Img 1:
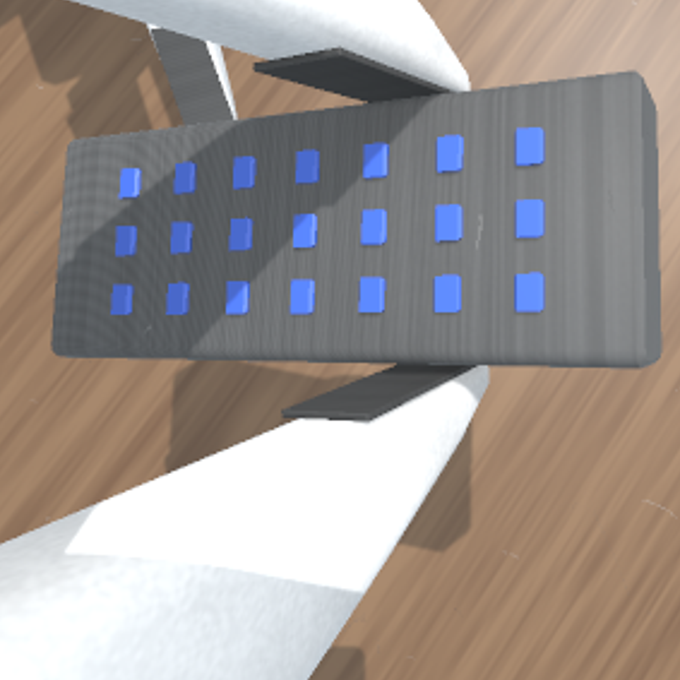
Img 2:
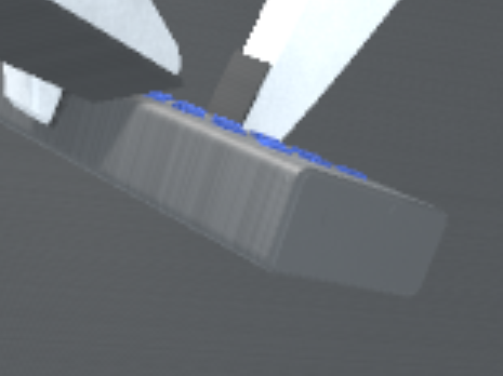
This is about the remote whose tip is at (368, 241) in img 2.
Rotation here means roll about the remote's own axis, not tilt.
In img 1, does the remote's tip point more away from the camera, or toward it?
Away
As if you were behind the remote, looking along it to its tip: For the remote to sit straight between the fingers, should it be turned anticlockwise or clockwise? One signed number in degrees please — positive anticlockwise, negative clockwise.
+9
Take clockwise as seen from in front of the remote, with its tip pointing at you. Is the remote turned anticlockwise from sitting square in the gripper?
Yes
